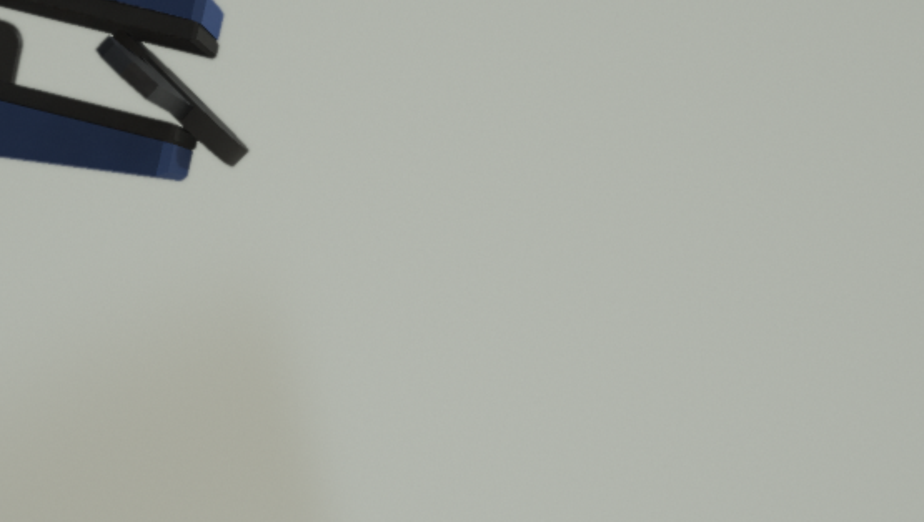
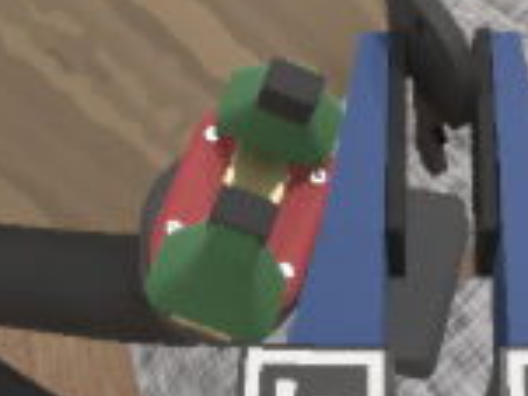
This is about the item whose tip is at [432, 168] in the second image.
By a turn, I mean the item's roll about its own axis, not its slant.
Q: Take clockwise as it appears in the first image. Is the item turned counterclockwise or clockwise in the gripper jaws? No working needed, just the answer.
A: Clockwise
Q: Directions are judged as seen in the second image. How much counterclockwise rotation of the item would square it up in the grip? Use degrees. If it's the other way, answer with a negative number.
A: -31
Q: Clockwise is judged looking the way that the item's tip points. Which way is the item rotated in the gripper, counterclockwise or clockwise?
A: Counterclockwise
